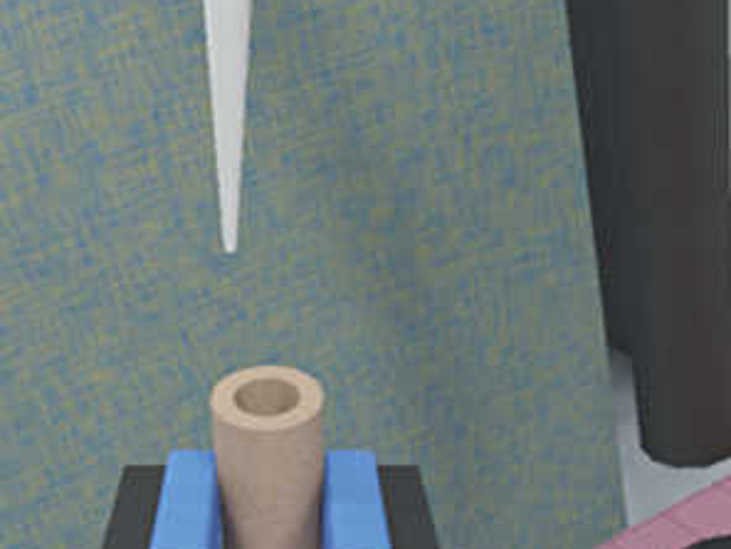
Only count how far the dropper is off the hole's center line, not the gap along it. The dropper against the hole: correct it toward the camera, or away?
away
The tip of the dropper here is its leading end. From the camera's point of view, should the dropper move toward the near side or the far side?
Toward the far side.
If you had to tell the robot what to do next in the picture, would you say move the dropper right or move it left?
I'd say move it right.
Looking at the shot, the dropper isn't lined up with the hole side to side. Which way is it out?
Left
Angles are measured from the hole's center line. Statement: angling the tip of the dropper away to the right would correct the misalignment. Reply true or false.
true
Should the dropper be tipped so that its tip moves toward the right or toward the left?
Its tip should move toward the right.
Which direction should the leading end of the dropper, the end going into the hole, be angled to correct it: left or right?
right
